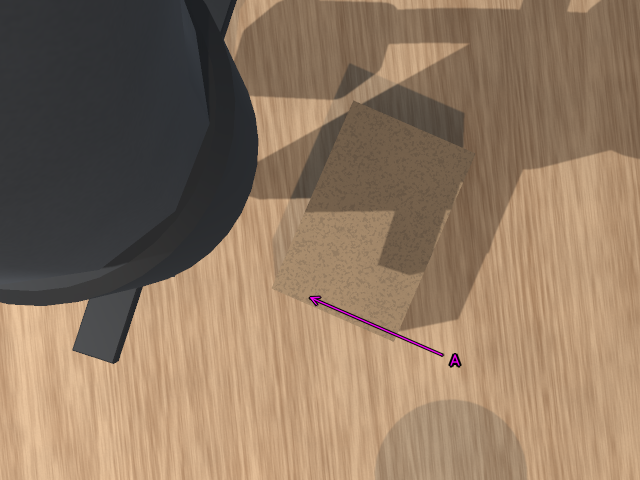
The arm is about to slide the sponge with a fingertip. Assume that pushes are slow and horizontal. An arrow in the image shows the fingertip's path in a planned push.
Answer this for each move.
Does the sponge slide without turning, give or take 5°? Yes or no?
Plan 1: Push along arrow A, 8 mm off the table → No
